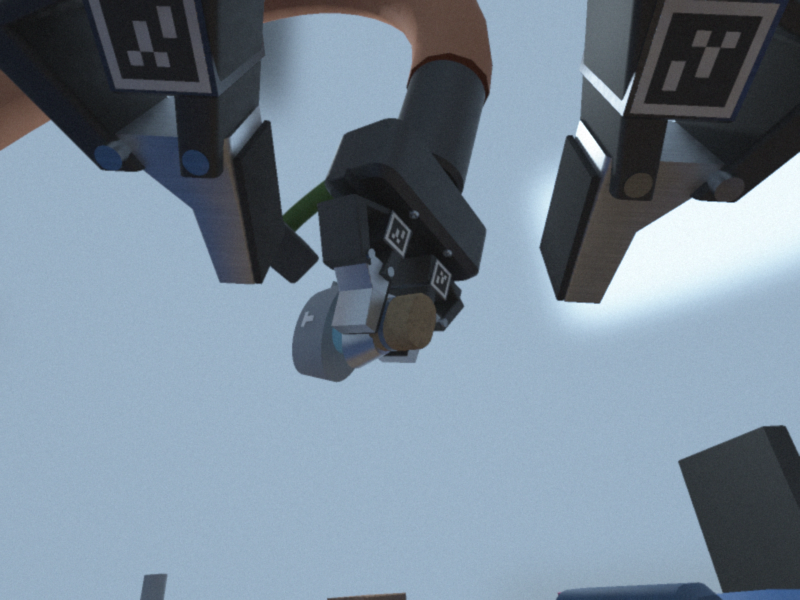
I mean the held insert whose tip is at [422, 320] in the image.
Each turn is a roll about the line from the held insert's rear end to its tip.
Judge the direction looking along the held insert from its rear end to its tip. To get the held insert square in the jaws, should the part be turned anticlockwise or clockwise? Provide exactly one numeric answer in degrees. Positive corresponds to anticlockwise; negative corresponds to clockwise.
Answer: 3

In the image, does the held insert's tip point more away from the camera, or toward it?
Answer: toward
